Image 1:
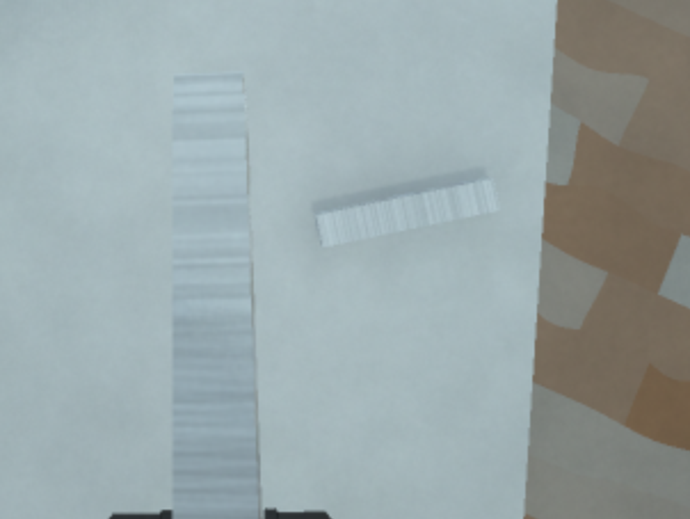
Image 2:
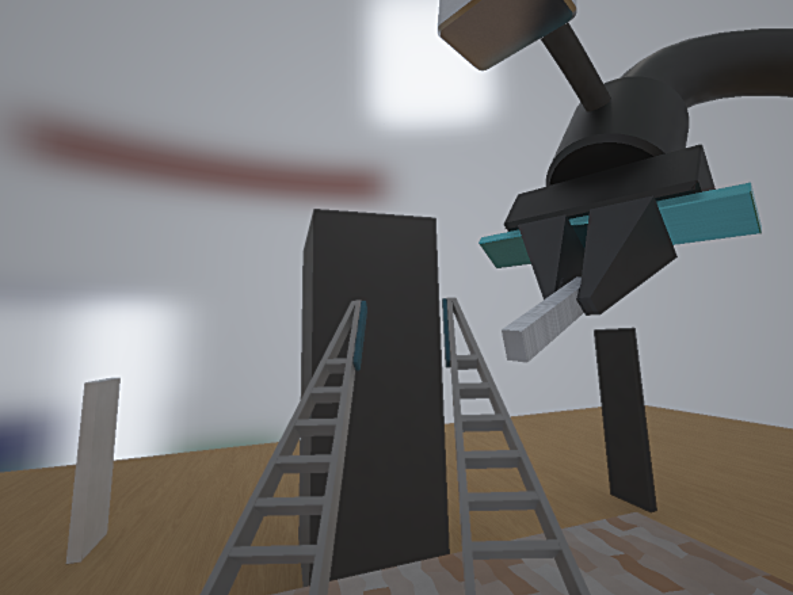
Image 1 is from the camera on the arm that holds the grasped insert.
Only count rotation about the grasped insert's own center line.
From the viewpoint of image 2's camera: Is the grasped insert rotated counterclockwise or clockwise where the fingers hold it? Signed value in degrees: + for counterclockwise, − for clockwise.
-4

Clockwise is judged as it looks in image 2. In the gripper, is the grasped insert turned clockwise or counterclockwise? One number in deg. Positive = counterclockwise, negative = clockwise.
-4

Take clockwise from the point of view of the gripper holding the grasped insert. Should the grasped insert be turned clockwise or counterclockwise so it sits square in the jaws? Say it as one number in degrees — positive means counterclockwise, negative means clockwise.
-4
